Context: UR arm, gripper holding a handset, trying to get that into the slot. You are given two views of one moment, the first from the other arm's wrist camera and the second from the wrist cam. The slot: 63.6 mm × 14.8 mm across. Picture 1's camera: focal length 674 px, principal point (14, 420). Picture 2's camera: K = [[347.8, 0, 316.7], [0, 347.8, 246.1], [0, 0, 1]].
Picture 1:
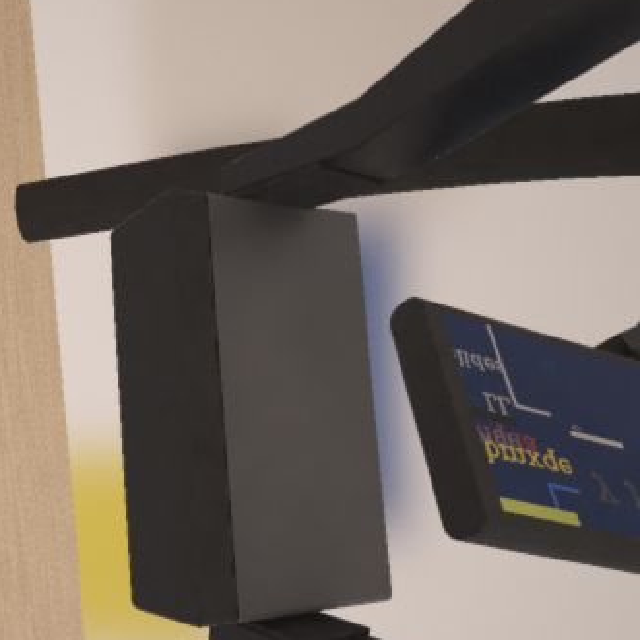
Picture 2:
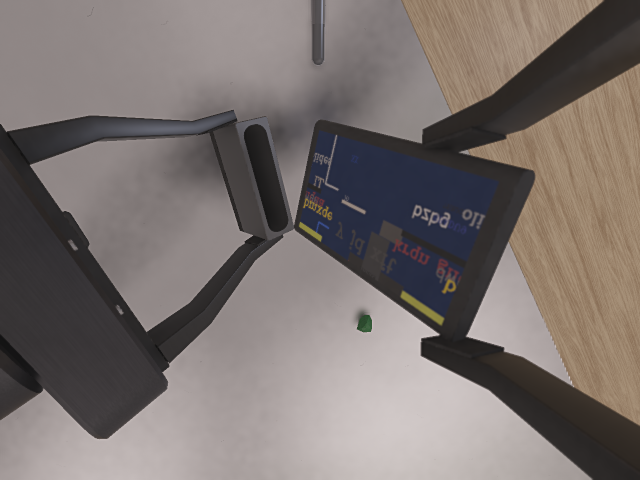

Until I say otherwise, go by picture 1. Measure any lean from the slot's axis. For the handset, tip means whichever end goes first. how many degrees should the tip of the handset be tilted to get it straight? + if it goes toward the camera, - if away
+7°
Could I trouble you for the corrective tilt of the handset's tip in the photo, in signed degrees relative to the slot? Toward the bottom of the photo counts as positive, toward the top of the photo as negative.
+11°
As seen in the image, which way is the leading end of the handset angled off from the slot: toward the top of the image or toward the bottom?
top
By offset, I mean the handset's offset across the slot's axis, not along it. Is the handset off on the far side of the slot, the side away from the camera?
Yes
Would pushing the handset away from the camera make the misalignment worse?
Yes
